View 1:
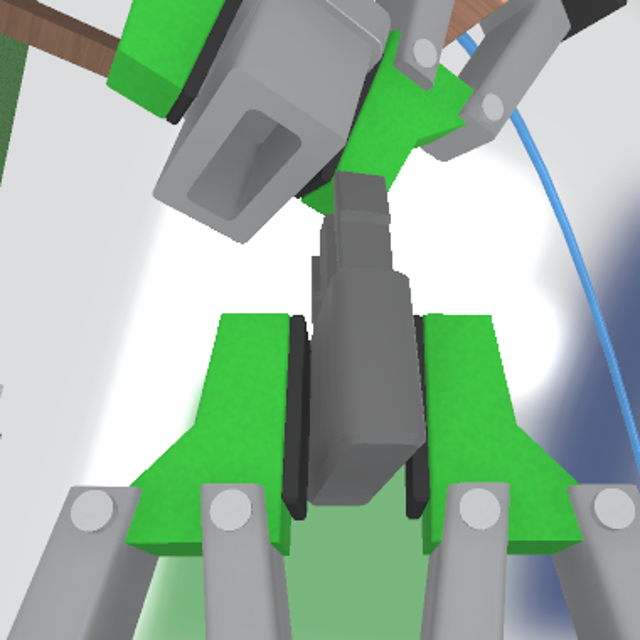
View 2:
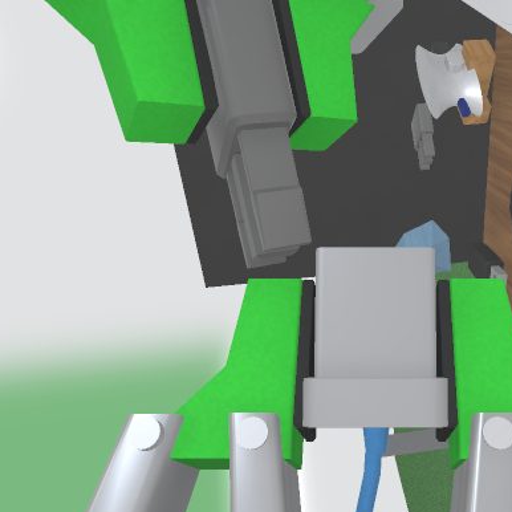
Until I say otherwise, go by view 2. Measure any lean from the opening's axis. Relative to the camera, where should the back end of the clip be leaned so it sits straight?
Away from the camera

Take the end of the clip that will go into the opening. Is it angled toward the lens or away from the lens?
Away from the lens

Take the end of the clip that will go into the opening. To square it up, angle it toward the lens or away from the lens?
Toward the lens

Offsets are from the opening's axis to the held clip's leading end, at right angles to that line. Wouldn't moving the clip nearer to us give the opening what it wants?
No

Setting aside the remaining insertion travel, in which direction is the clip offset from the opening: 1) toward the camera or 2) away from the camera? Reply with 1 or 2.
1

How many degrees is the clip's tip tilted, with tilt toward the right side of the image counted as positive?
13.1°

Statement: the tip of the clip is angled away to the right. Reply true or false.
true

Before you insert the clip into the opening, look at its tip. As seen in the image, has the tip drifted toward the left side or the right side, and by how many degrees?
The right side, 13.1 degrees

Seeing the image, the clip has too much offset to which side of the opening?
The left
